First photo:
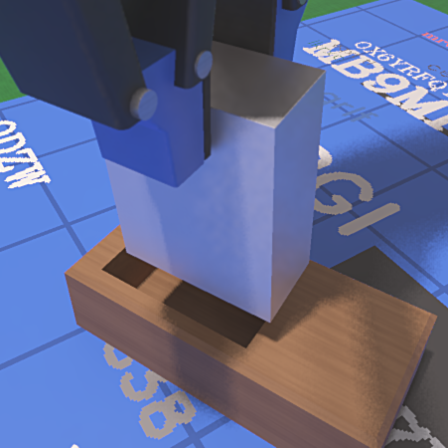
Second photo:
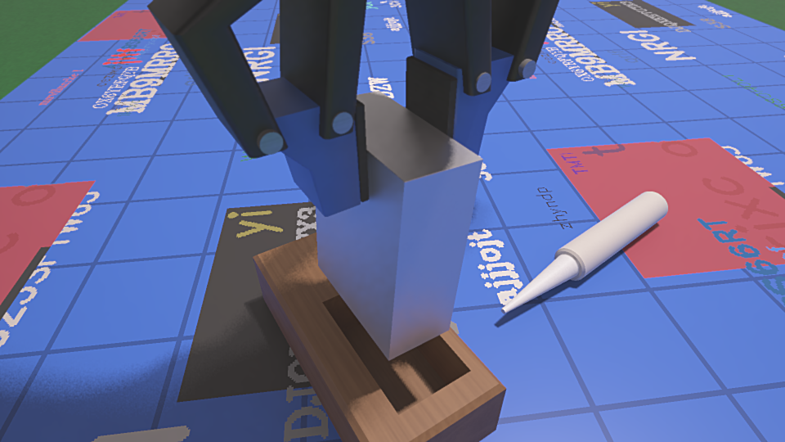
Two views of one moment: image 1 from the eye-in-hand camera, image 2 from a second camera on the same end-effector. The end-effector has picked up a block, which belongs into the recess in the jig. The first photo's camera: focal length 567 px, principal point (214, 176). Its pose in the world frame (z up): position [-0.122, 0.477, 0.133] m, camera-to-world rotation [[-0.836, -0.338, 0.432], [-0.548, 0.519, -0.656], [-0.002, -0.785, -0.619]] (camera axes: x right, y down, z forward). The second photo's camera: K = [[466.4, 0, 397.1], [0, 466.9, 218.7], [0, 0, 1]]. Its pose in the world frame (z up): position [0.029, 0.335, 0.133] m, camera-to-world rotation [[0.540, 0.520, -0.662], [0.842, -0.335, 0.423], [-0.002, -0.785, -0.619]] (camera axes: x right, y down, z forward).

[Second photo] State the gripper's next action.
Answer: Swing the block's upper end 4° to the left, pivoting on its lower end. Shift the block 3.6 mm to the right and 6.2 mm toward the viewer. Then guide it straight in.
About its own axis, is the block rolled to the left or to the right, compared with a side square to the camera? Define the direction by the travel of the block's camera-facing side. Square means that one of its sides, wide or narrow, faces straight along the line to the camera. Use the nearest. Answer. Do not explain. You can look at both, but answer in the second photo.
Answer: Right
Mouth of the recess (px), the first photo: (195, 276)
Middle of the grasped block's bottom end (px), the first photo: (216, 257)
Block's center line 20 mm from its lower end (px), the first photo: (212, 205)
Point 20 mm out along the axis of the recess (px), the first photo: (194, 226)
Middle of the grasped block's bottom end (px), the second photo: (379, 296)
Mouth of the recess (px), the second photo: (391, 334)
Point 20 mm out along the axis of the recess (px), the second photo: (390, 292)
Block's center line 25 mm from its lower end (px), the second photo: (383, 236)
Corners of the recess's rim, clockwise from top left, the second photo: (322, 302), (386, 273), (471, 370), (398, 415)
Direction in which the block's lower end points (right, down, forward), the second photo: [-0.07, 0.80, 0.59]
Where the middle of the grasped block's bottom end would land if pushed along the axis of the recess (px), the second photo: (380, 319)
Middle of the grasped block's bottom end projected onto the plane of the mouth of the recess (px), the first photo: (216, 286)
